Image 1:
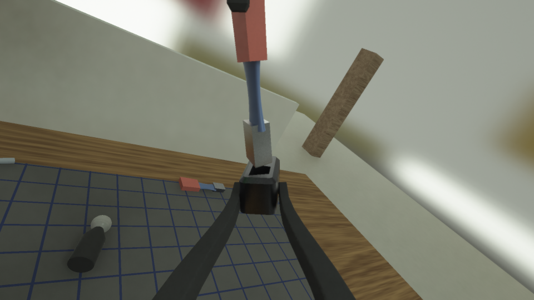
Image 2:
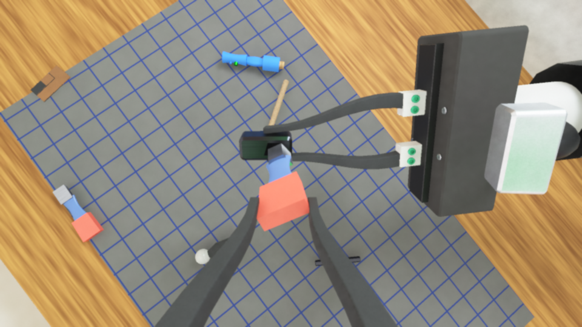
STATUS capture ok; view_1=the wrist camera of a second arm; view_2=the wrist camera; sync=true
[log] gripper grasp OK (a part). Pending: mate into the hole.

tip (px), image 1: (259, 161)
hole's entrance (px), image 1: (260, 169)
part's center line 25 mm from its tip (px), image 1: (255, 110)
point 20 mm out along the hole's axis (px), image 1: (260, 131)
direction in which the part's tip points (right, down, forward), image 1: [0.07, 0.94, 0.32]
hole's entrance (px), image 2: (275, 149)
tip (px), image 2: (277, 151)
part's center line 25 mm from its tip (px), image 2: (279, 167)
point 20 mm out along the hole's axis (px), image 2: (274, 158)
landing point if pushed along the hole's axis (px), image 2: (277, 149)
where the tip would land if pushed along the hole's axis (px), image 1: (260, 171)

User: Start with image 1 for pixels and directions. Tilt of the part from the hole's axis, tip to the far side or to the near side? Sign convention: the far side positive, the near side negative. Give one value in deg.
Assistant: 2

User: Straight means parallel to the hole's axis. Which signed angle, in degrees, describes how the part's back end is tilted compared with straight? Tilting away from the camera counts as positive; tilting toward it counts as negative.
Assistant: -2°

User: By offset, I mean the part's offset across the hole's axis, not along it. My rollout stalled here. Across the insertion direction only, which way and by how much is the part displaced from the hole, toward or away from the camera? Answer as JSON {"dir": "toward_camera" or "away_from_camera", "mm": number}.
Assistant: {"dir": "toward_camera", "mm": 2}

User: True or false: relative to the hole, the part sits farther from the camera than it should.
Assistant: False

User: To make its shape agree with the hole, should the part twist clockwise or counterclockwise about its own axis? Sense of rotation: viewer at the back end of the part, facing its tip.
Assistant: clockwise

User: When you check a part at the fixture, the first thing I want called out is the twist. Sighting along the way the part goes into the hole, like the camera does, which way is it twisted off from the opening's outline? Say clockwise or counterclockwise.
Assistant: counterclockwise

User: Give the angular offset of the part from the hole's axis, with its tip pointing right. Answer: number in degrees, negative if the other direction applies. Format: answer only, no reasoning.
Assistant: 4

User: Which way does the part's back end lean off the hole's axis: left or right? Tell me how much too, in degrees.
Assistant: 4 degrees left
